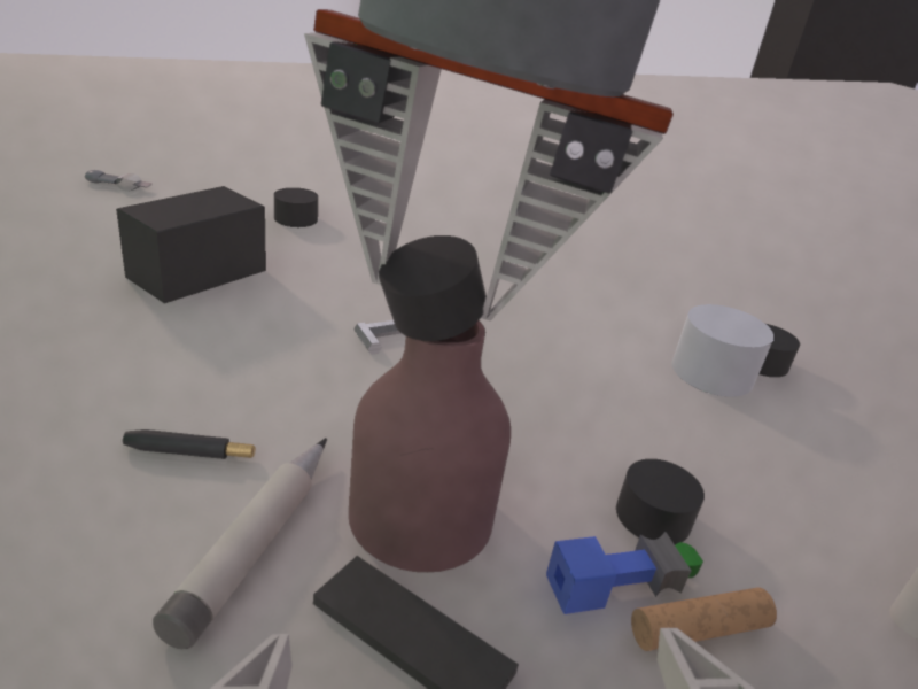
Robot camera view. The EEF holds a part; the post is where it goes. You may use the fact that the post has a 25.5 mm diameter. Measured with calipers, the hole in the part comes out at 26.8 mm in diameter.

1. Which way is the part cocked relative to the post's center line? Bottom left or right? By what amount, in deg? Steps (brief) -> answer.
Bottom at [440, 309]
10 mm back along its center line: [433, 284]
If it were straight, that would be at [443, 281]
The difference has a component of 10.0 px left
At about 3.23 px/mm, that's 10.0 / 3.23 = 3.1 mm
Its top leans asin(3.1 / 10) = 18° that way, so its bottom points right
Answer: right, 18°
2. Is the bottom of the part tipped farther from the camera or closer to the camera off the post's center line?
farther
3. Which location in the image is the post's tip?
[446, 325]
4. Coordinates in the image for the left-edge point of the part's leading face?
[394, 314]
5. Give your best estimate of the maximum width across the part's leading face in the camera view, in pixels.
96 px
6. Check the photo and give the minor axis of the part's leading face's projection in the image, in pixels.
58 px
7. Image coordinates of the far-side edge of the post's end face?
[448, 307]
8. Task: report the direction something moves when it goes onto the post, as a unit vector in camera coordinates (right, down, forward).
[-0.13, 0.85, 0.52]
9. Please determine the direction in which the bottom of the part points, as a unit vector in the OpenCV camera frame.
[0.20, 0.73, 0.65]
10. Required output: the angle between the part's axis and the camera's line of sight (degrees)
52°
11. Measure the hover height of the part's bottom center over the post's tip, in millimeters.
5.6 mm
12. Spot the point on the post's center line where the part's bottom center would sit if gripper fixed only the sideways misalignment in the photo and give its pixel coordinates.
[448, 310]
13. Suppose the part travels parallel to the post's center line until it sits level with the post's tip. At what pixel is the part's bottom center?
[438, 324]
